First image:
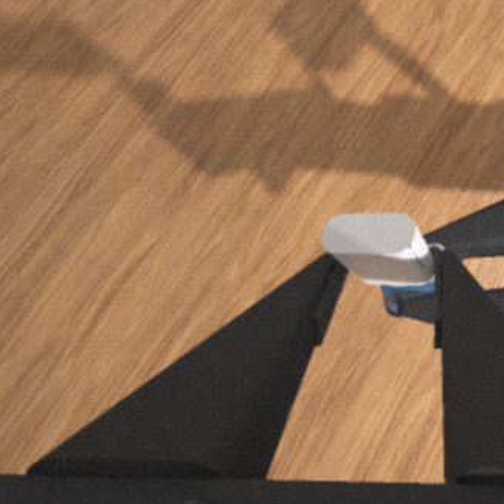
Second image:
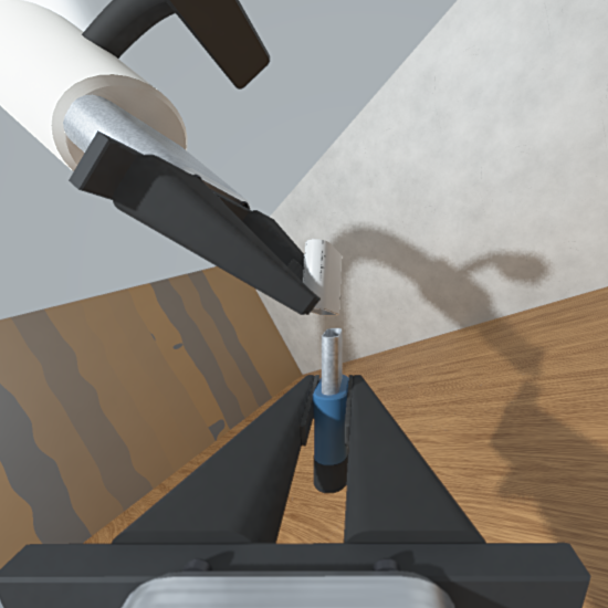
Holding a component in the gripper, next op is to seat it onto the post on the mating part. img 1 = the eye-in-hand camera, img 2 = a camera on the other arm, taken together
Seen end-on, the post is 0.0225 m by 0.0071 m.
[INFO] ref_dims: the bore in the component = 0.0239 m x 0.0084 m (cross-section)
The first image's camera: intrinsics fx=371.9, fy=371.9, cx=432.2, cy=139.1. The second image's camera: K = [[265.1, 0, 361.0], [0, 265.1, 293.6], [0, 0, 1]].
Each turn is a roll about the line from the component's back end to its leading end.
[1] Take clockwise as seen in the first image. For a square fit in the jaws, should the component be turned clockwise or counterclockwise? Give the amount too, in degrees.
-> Counterclockwise, 3 degrees
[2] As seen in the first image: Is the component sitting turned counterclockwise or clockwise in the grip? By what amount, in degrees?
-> Clockwise, 3 degrees
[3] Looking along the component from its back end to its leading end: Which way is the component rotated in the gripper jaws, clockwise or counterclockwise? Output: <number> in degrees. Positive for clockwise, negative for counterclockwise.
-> 3
